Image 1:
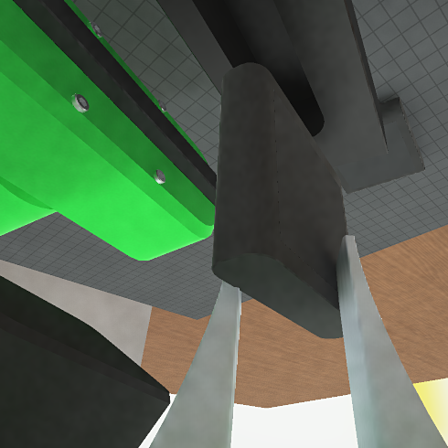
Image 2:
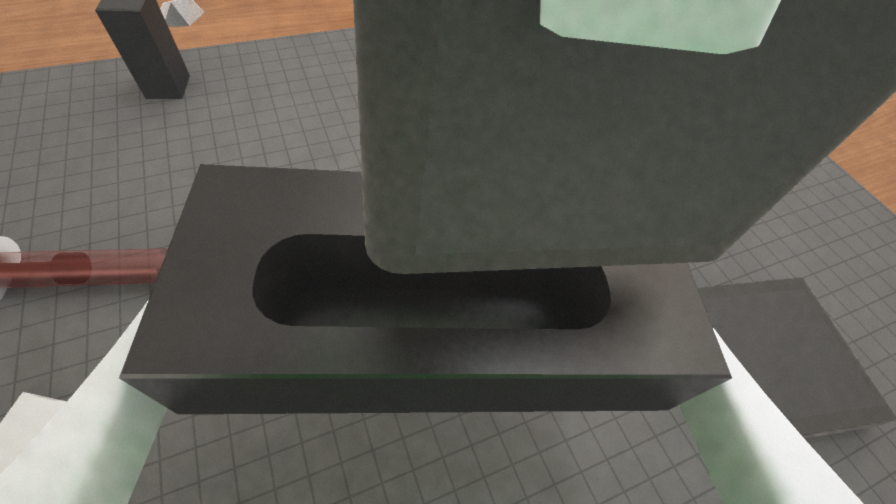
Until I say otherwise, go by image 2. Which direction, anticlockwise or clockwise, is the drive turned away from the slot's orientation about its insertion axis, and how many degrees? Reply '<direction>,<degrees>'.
anticlockwise,5.1

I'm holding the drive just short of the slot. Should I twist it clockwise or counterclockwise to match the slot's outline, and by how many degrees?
Clockwise, 5.1 degrees.

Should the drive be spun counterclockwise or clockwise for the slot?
Clockwise

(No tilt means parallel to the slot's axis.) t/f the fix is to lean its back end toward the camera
true

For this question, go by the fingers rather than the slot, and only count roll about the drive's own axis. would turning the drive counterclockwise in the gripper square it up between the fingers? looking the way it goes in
no

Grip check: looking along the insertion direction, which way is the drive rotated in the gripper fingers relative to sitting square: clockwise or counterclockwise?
Counterclockwise

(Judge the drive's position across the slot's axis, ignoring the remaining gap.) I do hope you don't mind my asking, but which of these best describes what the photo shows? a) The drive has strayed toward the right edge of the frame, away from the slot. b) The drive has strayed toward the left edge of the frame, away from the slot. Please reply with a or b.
a

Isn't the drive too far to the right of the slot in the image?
Yes

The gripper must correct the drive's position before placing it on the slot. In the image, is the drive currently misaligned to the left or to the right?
To the right

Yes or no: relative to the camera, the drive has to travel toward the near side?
Yes

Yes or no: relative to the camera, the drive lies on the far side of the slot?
Yes

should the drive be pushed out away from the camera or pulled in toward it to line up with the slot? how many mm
pulled in toward the camera, 6.7 mm
